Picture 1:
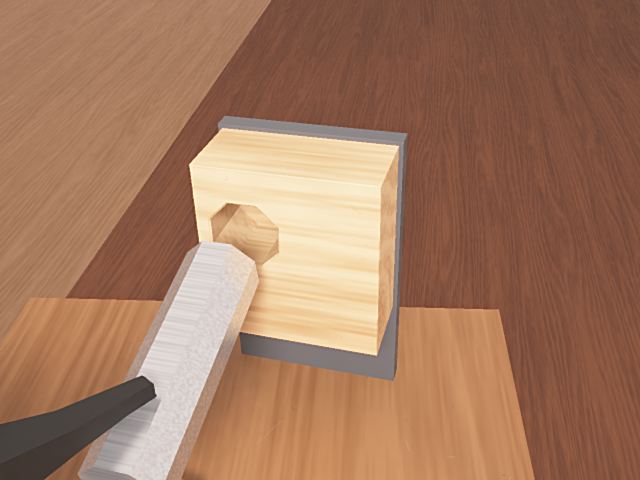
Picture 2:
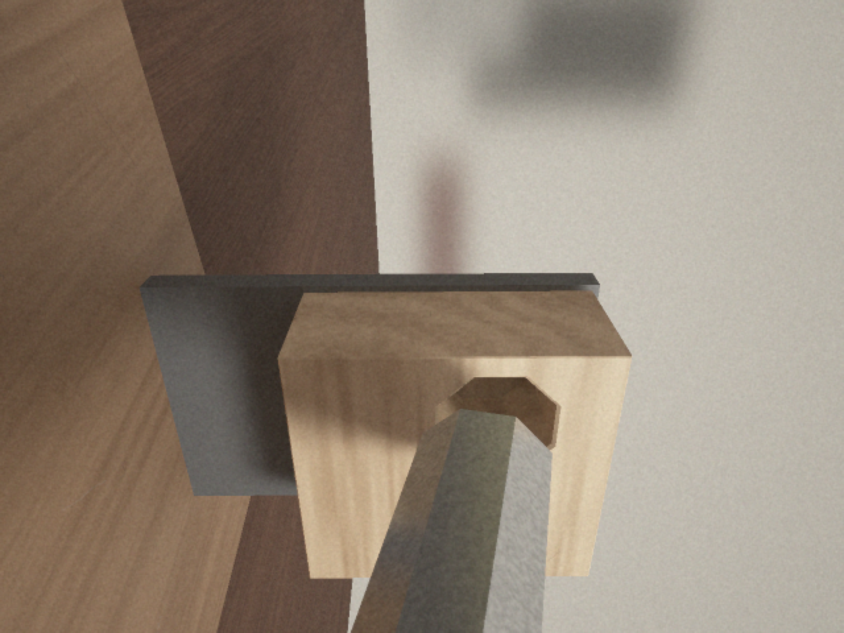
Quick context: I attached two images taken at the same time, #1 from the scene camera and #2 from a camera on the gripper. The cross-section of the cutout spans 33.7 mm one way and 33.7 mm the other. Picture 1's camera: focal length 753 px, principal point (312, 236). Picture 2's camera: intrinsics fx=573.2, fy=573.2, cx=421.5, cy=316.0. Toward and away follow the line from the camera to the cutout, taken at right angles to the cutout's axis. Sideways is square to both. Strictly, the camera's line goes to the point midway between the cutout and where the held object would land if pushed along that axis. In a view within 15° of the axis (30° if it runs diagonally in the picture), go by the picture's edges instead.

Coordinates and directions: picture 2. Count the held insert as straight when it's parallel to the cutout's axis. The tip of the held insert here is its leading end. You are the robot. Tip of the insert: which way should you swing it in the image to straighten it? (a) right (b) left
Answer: b

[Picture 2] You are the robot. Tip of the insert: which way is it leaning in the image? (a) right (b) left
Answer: a

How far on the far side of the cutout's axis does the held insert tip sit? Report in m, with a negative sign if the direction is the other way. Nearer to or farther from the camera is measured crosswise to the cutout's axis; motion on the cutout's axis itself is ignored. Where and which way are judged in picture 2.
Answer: -0.0045

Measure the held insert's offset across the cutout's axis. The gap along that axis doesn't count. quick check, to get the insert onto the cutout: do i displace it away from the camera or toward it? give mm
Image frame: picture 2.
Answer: away from the camera, 4.5 mm
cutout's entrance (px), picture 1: (243, 236)
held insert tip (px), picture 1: (223, 267)
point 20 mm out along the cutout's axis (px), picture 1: (228, 259)
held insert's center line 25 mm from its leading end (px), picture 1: (204, 309)
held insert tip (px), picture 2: (484, 463)
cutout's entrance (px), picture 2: (496, 427)
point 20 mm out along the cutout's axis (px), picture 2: (506, 477)
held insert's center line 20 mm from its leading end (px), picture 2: (472, 523)
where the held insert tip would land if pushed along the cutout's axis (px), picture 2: (478, 417)
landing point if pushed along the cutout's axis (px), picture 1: (237, 245)

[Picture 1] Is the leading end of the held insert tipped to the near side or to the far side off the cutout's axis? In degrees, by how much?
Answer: 11° to the near side

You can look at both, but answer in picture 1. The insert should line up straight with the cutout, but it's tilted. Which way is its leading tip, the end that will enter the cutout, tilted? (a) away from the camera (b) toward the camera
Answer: b
